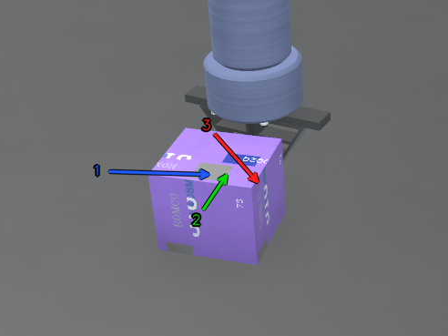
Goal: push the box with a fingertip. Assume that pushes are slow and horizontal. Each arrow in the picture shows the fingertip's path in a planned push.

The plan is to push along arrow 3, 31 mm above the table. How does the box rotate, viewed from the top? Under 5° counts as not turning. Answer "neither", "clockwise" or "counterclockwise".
clockwise
